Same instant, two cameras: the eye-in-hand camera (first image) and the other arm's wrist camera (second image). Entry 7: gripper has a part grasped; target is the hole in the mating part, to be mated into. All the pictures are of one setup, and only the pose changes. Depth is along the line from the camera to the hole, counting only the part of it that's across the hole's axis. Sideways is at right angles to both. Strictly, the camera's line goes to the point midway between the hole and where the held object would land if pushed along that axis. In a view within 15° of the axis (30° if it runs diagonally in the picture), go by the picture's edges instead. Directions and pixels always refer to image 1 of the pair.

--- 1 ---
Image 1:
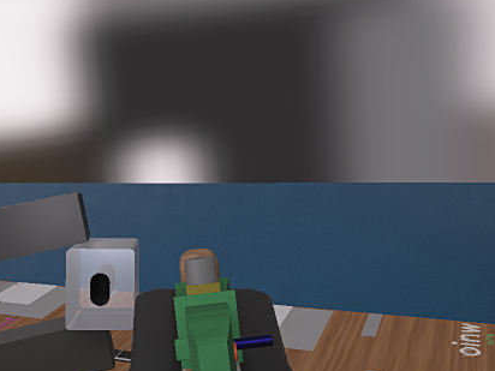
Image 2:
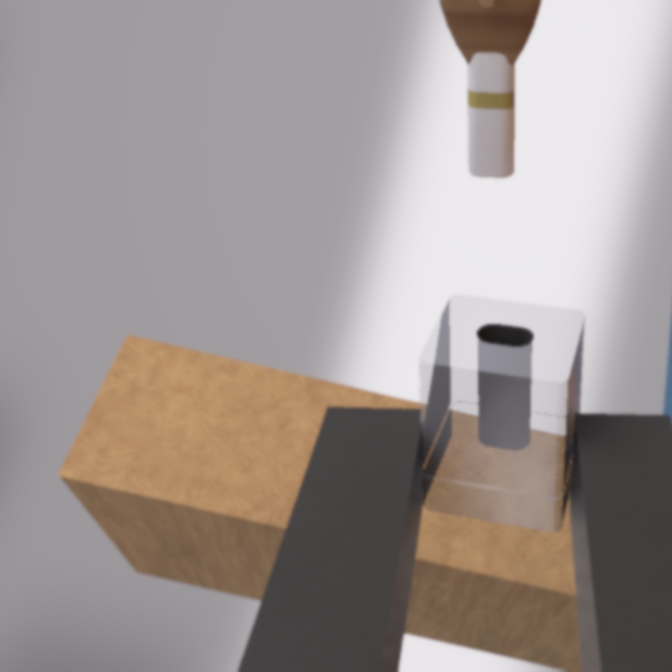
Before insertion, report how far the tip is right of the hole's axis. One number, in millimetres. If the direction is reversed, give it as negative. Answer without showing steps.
23.1
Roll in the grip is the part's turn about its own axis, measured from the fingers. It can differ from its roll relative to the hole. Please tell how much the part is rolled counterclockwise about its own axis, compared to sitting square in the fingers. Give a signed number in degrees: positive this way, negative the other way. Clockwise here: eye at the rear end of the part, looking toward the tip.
7
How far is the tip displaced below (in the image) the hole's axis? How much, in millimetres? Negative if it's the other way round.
-7.4
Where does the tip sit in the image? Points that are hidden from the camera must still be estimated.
[197, 266]
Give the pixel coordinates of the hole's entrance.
[100, 289]
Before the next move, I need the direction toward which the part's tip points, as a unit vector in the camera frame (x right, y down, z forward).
[-0.01, 0.01, 1.00]

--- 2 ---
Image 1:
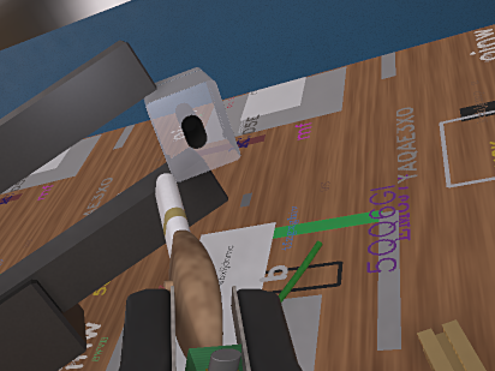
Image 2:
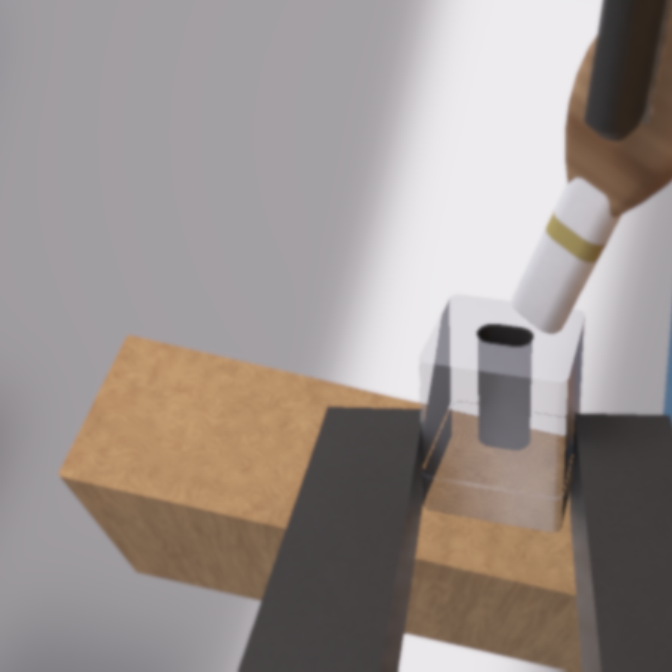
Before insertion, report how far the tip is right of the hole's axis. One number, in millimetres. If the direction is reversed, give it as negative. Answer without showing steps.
-10.3
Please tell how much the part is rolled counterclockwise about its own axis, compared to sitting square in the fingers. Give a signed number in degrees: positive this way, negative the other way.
-4
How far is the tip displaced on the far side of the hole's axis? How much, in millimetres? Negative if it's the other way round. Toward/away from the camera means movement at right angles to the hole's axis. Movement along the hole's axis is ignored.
6.0
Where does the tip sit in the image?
[165, 186]
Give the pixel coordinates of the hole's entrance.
[194, 132]
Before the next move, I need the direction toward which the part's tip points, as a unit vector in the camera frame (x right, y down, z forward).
[-0.19, -0.58, 0.79]
